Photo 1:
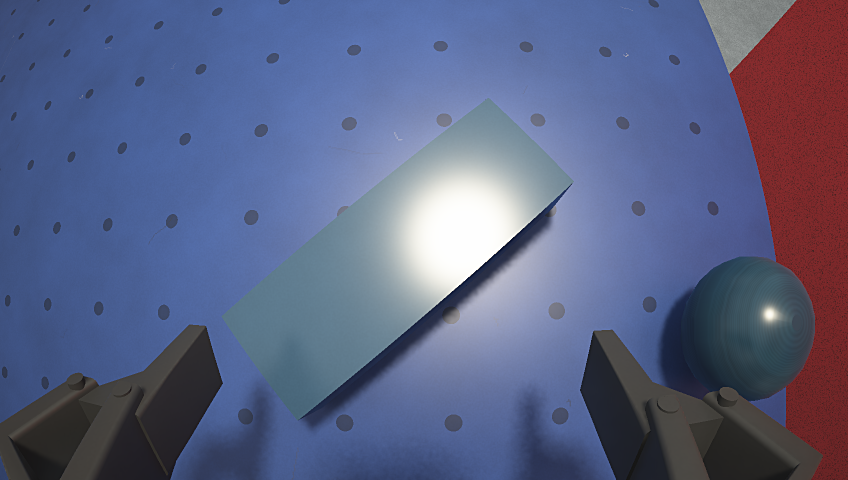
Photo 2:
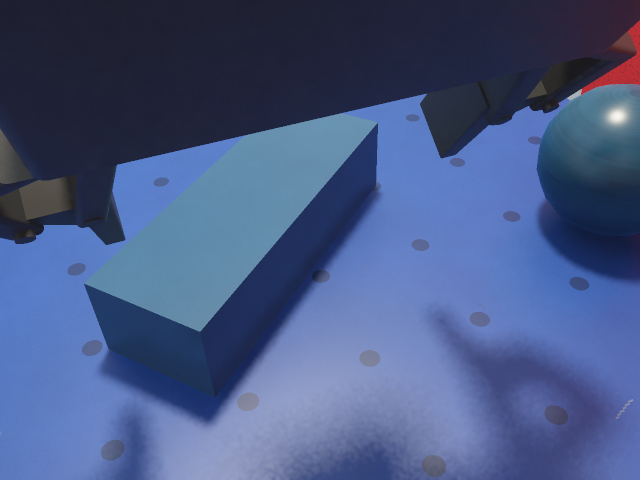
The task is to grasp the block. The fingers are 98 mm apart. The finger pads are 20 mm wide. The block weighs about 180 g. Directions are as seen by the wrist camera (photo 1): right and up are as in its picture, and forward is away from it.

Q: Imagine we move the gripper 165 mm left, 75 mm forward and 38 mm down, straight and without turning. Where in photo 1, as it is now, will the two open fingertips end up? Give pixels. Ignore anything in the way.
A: [43, 358] and [168, 382]

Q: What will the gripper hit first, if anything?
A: The block

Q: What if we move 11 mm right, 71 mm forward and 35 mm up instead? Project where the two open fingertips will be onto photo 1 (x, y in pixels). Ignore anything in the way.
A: [313, 230] and [551, 230]

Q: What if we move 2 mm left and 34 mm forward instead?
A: [254, 331] and [546, 335]

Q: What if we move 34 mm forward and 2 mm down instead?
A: [259, 338] and [549, 341]

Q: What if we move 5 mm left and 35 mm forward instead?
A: [247, 330] and [535, 334]
